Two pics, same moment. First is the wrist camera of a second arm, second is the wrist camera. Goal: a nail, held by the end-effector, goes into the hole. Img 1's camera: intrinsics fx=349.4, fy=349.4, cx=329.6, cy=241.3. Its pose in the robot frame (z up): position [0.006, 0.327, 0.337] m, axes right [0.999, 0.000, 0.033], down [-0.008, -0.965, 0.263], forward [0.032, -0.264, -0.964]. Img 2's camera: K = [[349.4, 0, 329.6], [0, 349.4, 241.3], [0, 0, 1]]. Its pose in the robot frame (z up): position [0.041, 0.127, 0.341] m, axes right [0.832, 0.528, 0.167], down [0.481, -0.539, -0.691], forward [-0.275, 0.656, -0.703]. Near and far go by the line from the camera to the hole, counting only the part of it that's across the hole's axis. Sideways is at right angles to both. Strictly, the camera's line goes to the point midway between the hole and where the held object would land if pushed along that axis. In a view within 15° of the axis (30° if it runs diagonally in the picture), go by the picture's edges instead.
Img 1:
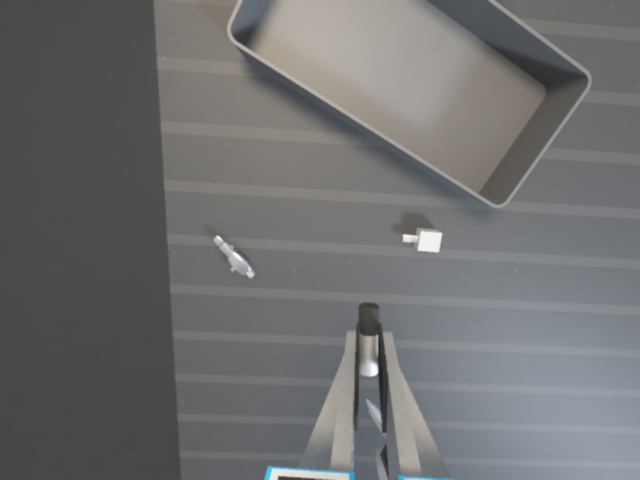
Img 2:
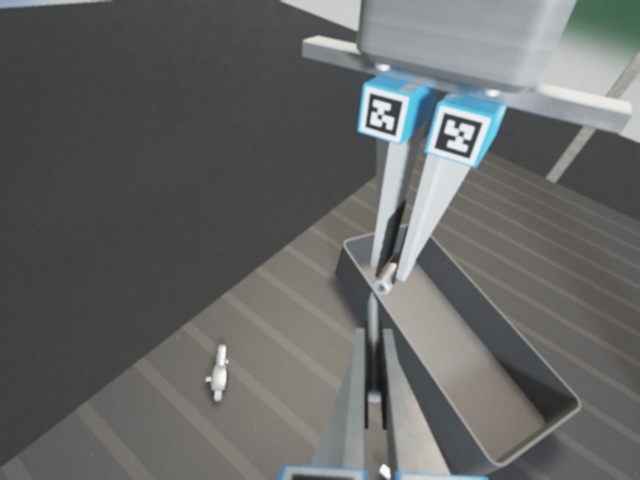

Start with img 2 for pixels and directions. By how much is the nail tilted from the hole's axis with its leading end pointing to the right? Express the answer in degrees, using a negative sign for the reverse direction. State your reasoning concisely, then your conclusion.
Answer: Leading end at (372, 291)
30 mm back along its center line: (373, 353)
If it were straight, that would be at (340, 334)
The difference has a component of 38.2 px to the right
At about 2.63 px/mm, that's 38.2 / 2.63 = 14.5 mm
Its back end leans asin(14.5 / 30) = 29° that way, so its leading end points to the left
Answer: -29
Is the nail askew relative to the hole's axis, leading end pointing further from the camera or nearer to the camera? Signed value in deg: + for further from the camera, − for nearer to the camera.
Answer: -3
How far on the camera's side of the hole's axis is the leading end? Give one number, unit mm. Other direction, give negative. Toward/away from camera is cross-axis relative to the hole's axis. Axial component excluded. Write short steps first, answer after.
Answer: Img 2: leading end at (372, 291), hole at (379, 288)
Img 1: leading end at (366, 398), hole at (368, 371)
Let g be the gap along the axis, d the offset away from img 2's camera, and s the offset to the right in img 2
s ≈ -1.9 mm
In img 2 it looks 3.4 mm out along the axis: 0.68 g + 0.74 d + 0.01 s = 3.4
In img 1 it looks 10.5 mm out along the axis: 0.88 g - 0.46 d - 0.14 s = 10.5
Solving: g = 9.5 mm, d = -4.1 mm
Answer: 4.1
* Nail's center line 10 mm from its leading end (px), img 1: (377, 416)
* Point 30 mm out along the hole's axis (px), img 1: (367, 437)
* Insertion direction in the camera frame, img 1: [0.00, -0.99, -0.14]
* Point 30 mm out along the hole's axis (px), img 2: (351, 327)
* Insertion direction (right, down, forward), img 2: [0.50, -0.45, 0.74]
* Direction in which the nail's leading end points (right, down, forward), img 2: [0.07, -0.70, 0.71]
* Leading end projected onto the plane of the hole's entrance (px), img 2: (380, 280)
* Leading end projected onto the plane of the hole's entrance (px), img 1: (366, 377)
